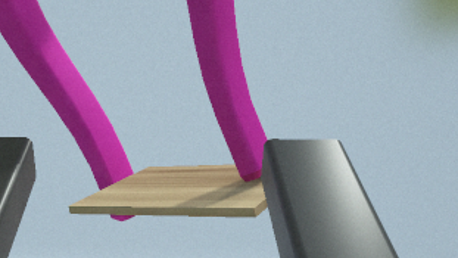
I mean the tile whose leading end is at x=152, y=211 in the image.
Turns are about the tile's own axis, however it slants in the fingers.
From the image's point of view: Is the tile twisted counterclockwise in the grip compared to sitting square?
no
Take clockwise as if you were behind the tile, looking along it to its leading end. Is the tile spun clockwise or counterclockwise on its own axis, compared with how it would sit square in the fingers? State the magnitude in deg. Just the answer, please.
counterclockwise, 15.8 degrees
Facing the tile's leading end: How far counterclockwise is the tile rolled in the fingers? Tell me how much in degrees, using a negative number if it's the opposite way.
-15.8
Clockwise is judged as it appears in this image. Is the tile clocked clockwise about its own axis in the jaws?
yes
